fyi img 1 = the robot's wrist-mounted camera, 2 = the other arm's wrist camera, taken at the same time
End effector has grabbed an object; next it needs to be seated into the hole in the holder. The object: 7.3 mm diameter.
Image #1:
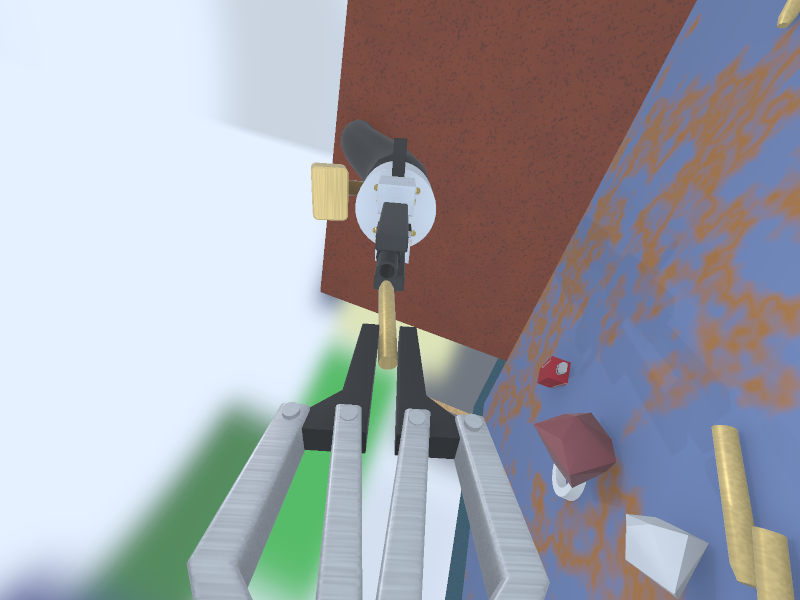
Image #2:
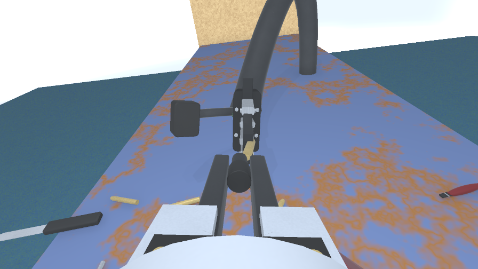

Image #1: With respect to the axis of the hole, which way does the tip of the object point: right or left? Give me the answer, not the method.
left
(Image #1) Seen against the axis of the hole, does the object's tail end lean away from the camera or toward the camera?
away
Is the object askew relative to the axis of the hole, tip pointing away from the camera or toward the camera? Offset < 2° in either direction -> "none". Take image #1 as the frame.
toward
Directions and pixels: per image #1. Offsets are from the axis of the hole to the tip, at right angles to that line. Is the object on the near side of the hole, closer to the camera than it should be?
No
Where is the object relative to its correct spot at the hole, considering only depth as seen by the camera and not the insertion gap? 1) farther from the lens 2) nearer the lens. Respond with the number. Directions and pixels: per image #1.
1
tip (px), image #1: [386, 284]
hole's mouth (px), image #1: [386, 271]
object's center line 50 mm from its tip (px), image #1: [388, 362]
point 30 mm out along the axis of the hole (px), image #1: [383, 302]
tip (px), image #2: [246, 157]
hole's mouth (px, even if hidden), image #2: [239, 159]
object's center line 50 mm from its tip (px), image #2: [251, 142]
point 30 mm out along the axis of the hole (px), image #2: [239, 146]
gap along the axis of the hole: 5.0 mm
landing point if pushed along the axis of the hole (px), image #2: [246, 160]
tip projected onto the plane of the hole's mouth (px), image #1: [386, 279]
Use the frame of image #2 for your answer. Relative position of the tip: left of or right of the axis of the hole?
right
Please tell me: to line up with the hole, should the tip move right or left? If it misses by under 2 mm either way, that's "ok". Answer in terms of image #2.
left
